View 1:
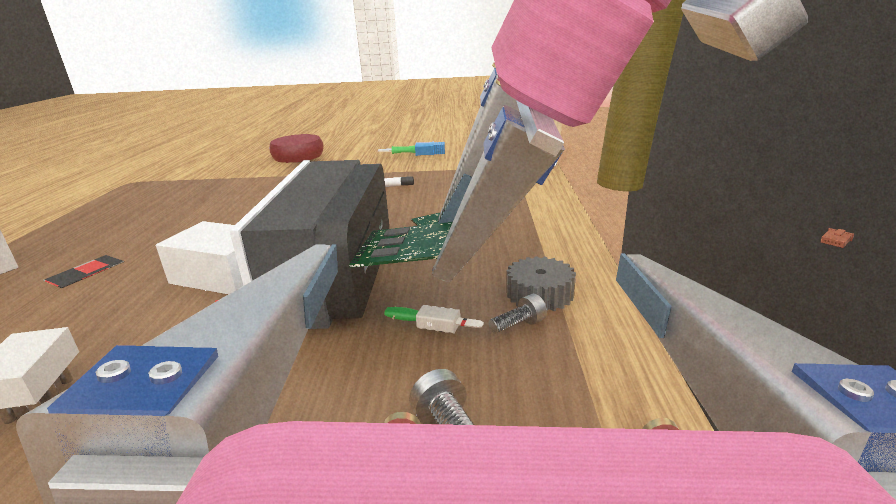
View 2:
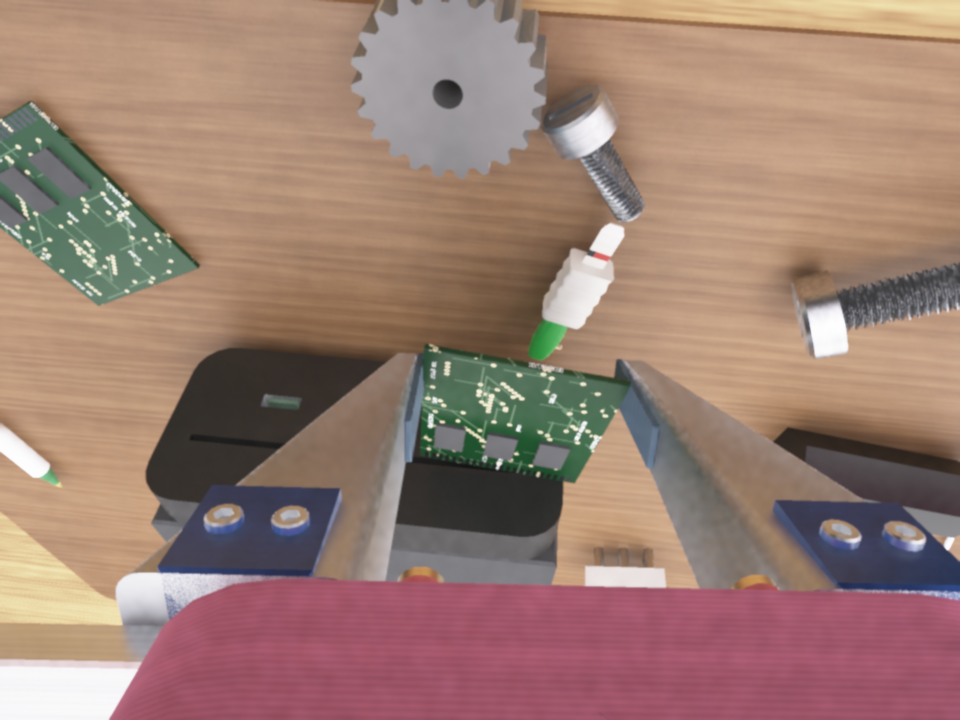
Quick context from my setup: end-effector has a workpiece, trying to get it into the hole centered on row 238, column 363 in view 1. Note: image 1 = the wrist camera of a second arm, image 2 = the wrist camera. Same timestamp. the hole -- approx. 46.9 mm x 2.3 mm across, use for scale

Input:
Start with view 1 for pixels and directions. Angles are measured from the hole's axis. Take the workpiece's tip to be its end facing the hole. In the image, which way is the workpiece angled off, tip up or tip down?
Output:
Tip down
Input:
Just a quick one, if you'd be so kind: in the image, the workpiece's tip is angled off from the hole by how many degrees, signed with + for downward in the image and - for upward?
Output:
+4°
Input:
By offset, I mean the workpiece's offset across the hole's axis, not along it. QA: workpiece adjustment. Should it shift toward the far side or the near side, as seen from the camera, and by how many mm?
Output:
Far side, 13.6 mm
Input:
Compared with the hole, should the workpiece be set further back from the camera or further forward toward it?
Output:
Further back
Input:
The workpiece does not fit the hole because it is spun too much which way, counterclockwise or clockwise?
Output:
clockwise
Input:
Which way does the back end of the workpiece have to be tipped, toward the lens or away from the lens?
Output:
Away from the lens
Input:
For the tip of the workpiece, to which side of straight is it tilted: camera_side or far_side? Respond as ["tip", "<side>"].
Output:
["tip", "far_side"]
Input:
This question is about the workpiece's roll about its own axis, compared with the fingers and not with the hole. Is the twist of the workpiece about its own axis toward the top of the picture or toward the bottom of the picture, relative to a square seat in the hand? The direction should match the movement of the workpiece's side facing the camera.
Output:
Up
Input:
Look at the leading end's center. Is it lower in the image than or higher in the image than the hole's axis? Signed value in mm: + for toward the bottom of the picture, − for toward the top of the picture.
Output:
+5.2
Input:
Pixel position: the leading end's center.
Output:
[361, 247]
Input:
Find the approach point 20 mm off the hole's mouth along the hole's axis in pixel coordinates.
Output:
[397, 237]
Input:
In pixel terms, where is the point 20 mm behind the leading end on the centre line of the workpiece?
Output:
[397, 244]
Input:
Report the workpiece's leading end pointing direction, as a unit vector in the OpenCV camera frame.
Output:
[-0.98, 0.10, 0.17]
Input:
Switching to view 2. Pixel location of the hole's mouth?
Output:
[449, 463]
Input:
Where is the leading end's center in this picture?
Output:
[497, 467]
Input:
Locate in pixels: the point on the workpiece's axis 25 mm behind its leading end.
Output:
[508, 429]
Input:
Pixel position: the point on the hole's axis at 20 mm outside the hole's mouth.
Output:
[448, 425]
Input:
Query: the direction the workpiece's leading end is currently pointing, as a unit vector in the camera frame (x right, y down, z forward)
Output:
[-0.09, 0.53, 0.84]
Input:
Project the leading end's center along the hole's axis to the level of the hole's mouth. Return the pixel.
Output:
[497, 470]
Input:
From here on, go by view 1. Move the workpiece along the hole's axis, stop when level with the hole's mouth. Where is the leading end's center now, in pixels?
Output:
[357, 247]
